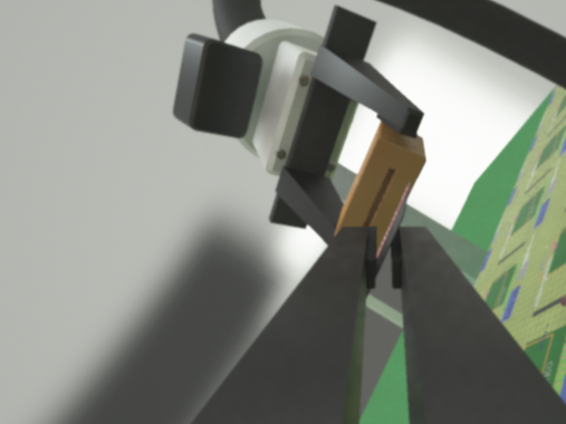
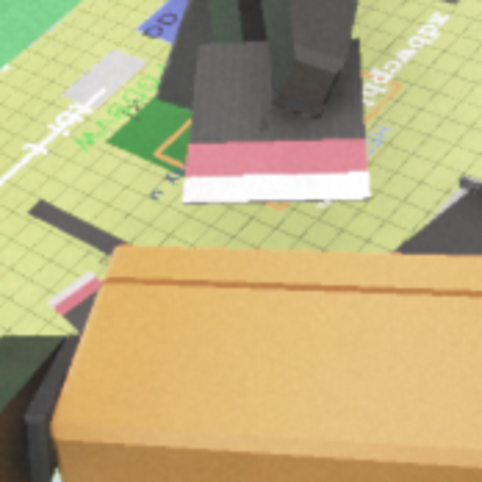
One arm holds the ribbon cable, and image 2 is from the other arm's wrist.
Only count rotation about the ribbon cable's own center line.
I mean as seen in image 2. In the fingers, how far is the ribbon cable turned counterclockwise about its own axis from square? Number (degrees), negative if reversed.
23
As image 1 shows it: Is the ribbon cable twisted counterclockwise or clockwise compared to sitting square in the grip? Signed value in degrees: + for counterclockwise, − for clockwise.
-23
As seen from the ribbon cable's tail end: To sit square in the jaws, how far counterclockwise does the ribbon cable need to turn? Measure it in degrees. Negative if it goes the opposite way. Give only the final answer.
23
